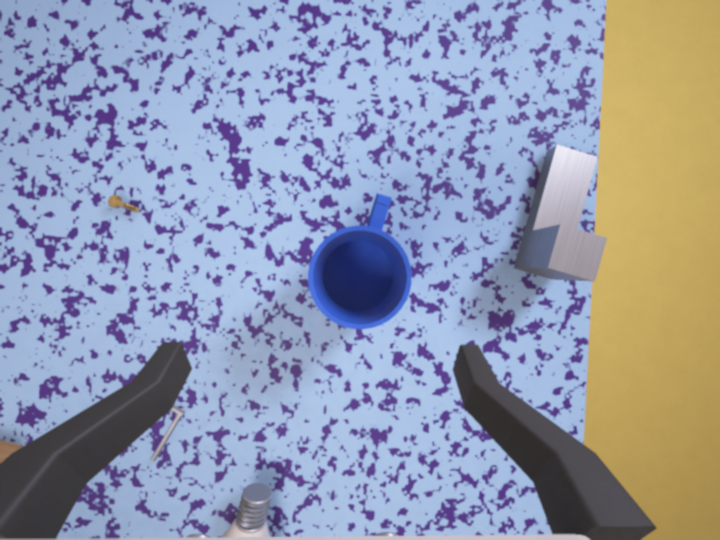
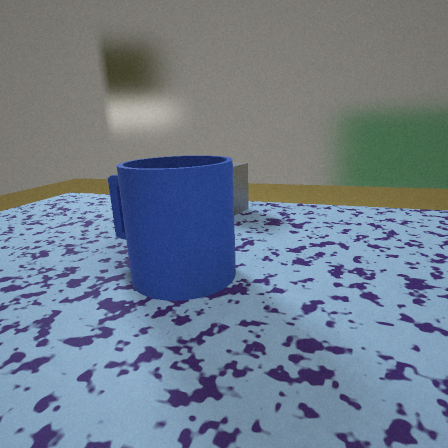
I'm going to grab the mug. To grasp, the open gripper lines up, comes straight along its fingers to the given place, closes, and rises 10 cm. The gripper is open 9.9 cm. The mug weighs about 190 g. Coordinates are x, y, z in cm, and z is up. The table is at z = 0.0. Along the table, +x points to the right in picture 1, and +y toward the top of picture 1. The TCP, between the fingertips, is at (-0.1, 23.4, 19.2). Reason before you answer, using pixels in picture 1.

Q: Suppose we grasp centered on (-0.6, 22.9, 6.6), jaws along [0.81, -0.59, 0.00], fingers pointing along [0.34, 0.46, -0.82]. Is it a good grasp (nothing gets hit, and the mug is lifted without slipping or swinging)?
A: Open fingertips: (276, 281) and (383, 357)
Their height above the table: 6.6 cm
Way in: clear.
The fingers overlap it by 0.7 cm from their tips.
They meet a corner or a slope.
That's too steep for friction to hold.
Answer: No.
